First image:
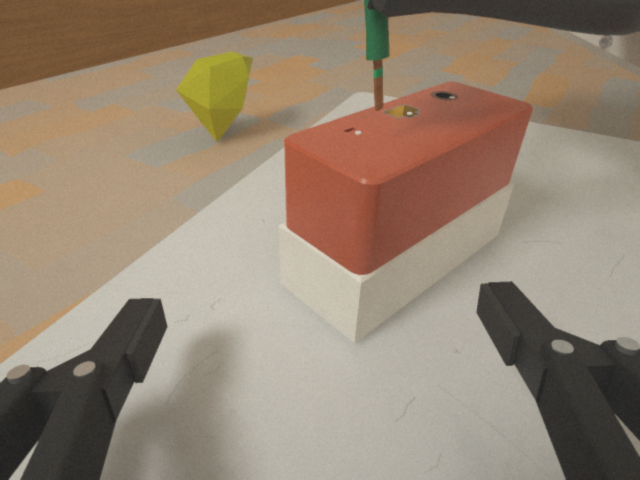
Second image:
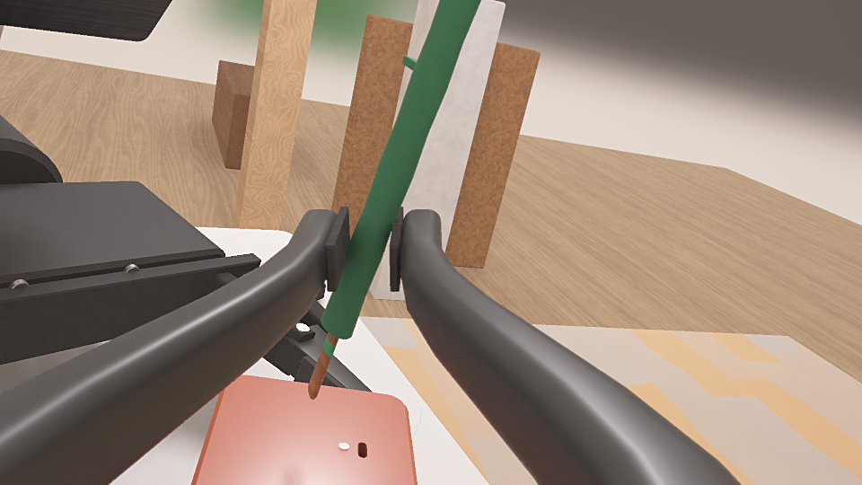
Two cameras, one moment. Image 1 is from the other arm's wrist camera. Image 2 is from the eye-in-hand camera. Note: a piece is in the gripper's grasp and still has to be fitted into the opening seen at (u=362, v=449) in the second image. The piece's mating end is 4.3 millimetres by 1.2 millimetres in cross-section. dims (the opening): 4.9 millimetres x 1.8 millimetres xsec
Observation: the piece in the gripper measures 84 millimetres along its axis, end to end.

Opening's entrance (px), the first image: (350, 129)
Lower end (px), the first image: (379, 109)
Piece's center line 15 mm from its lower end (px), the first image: (377, 56)
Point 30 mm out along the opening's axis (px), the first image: (357, 31)
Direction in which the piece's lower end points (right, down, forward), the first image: [0.09, 0.85, 0.52]
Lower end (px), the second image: (311, 394)
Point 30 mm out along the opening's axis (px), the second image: (393, 312)
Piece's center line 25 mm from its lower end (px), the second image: (355, 276)
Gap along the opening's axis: 10.5 mm
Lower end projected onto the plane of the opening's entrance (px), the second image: (302, 440)
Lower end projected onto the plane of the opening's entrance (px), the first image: (375, 141)

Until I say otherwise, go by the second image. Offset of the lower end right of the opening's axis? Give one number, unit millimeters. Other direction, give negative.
-11.7

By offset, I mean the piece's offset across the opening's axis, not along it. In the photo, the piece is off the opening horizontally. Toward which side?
The left side

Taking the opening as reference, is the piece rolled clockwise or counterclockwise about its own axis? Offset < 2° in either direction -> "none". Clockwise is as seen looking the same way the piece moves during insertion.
Counterclockwise

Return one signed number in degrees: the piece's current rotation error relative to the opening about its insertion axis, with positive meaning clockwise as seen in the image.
-12

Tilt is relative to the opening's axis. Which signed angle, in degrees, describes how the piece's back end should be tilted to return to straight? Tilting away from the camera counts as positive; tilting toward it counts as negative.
-2°

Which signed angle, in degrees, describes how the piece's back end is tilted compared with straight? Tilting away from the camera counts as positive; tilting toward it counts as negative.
+2°

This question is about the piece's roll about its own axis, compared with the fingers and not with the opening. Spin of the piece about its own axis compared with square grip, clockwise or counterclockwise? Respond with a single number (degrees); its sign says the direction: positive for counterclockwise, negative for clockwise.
+19

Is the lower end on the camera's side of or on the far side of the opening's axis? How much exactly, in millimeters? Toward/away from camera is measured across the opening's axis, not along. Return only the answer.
Camera's side, 0.7 mm

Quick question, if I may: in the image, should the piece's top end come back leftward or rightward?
It should come back 8° leftward.

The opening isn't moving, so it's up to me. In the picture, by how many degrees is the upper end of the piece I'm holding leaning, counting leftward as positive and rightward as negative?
-8°
